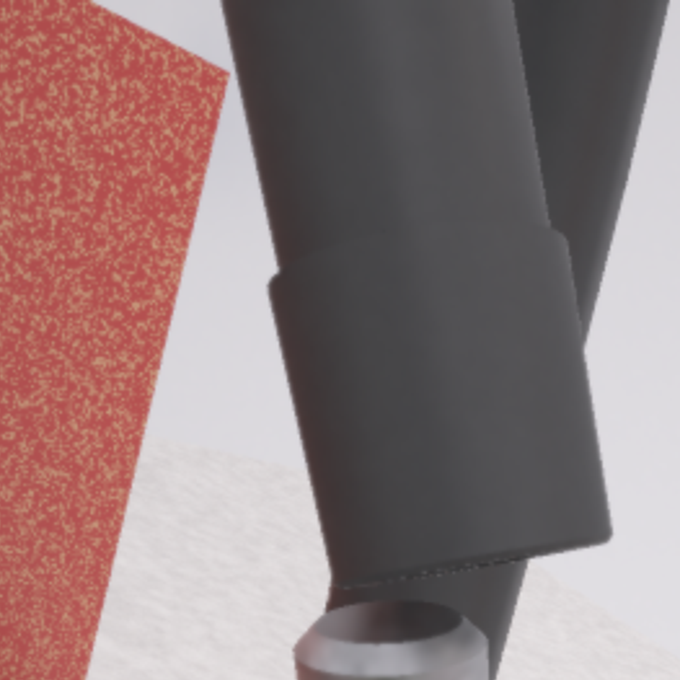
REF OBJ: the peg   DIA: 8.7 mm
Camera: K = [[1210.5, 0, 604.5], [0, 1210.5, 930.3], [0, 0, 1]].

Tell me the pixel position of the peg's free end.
(388, 621)
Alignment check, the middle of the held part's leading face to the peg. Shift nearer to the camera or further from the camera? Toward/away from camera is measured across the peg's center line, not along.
Nearer
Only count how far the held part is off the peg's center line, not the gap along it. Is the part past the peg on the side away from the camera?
Yes
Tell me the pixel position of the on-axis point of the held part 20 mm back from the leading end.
(378, 57)
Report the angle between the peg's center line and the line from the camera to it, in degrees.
73 degrees
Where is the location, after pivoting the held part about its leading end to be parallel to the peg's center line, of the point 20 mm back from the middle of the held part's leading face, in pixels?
(445, 14)
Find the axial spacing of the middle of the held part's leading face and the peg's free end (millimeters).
1.9 mm
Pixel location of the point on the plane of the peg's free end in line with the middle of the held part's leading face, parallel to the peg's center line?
(477, 608)
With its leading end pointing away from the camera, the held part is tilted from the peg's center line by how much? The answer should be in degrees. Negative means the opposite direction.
-16
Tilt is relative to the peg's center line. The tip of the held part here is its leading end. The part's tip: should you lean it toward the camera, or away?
away
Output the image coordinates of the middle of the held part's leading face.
(475, 566)
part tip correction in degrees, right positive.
-7
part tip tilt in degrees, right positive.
7
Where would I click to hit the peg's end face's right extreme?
(462, 618)
